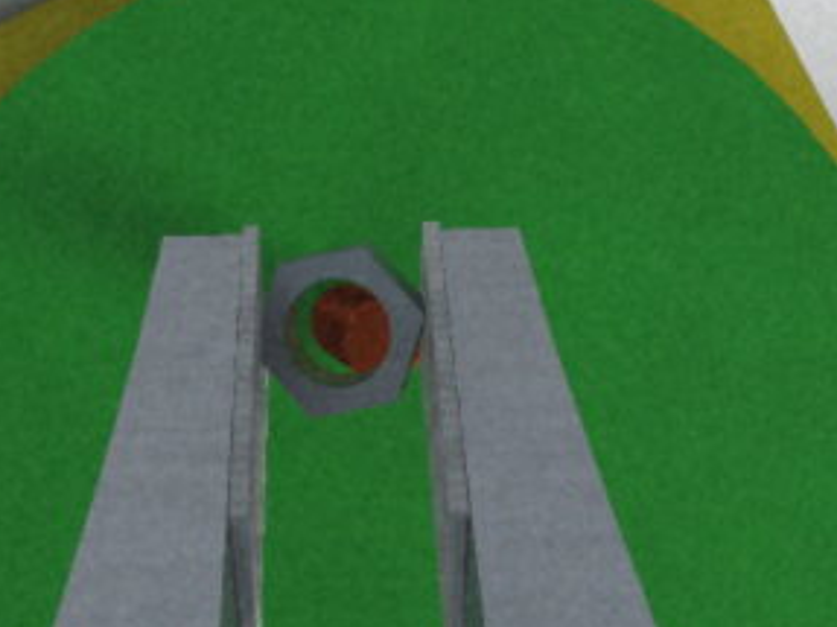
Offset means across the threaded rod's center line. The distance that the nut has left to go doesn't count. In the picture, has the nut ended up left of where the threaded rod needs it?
Yes

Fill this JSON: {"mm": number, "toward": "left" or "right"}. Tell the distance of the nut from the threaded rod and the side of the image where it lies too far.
{"mm": 5.2, "toward": "left"}

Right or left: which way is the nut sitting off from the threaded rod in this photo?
left

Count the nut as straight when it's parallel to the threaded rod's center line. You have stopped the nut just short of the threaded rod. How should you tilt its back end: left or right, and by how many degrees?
Right, 19°

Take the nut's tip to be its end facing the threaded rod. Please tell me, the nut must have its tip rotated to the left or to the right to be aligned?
To the left.

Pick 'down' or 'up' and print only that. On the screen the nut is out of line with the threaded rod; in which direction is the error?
up

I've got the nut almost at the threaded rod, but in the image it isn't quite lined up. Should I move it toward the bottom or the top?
bottom
